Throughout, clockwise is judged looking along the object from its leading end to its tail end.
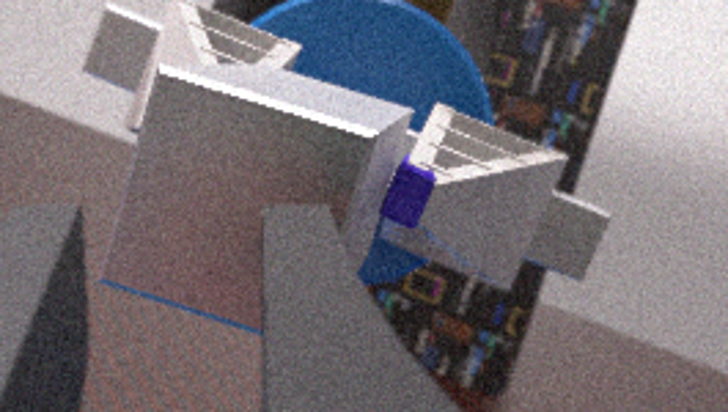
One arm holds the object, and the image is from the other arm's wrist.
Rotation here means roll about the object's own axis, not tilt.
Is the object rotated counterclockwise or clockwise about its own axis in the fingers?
counterclockwise
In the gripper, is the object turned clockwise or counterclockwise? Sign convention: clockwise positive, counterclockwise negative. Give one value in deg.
-5.6
